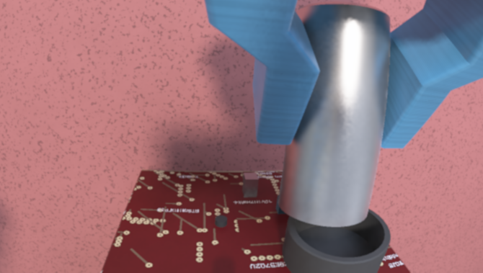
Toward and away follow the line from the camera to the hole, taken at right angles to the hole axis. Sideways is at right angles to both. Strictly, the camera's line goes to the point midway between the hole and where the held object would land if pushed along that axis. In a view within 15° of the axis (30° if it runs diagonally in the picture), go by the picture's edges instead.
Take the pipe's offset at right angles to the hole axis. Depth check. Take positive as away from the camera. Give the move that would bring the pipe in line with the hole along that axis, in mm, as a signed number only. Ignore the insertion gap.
-1.4

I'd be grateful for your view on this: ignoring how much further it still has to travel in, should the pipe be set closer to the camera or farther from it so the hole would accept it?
closer

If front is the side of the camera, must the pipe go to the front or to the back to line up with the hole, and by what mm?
To the front, 1.4 mm.

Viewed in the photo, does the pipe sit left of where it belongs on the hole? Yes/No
Yes

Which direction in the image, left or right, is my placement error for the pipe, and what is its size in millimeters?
Left, 6.8 mm

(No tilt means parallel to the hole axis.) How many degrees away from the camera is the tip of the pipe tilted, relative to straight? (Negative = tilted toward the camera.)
-10°

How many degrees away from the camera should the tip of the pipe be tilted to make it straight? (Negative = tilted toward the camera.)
10°

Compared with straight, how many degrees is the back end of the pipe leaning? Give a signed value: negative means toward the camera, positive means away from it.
+10°

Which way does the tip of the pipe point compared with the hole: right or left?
Right
